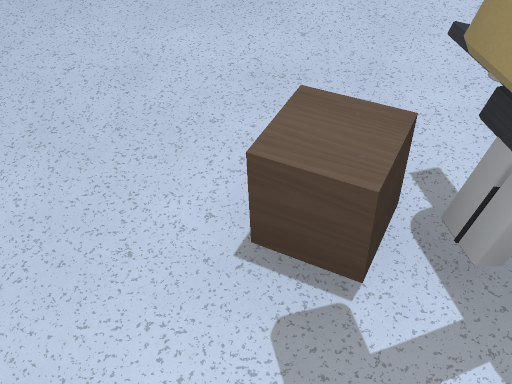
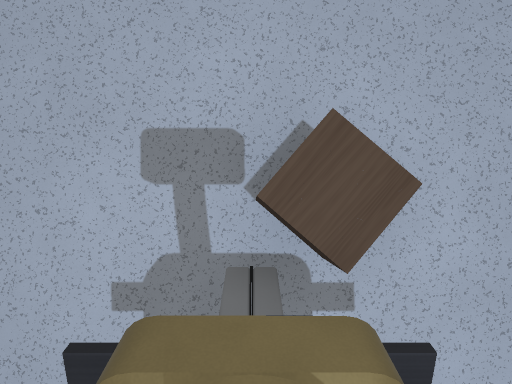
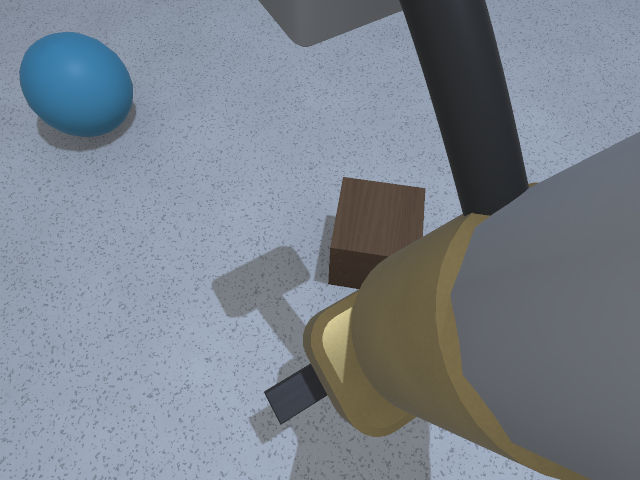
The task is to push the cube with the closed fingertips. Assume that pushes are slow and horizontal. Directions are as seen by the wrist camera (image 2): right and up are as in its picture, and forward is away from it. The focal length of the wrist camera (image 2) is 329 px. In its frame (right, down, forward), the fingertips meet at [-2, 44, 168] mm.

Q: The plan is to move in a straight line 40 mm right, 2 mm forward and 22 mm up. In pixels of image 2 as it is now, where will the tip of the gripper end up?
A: [329, 235]

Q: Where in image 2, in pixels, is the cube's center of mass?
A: [326, 193]

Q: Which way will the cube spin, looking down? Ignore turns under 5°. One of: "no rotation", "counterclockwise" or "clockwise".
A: counterclockwise
